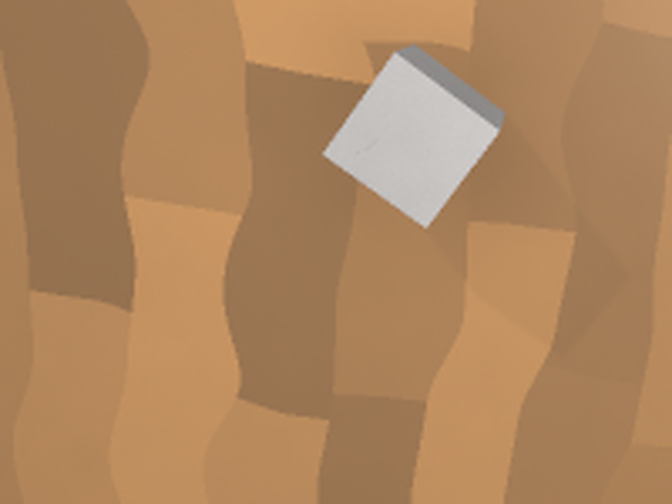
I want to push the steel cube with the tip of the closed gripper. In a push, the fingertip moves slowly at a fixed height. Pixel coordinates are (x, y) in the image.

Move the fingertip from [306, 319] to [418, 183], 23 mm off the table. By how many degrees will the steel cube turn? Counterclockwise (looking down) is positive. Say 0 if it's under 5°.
17
